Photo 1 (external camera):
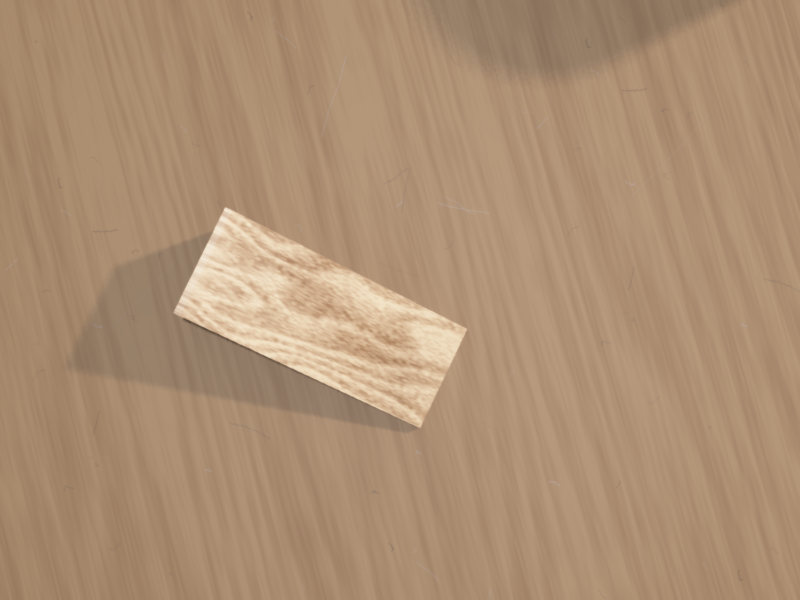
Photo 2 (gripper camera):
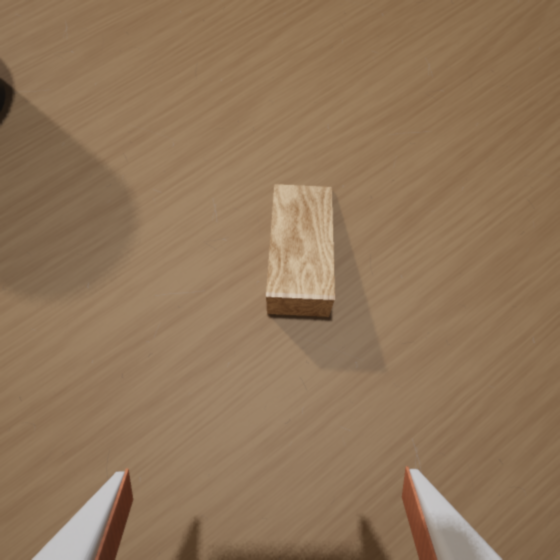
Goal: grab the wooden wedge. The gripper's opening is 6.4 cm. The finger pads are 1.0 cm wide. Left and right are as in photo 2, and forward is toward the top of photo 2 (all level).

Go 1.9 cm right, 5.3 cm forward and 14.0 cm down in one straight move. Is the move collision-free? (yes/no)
no
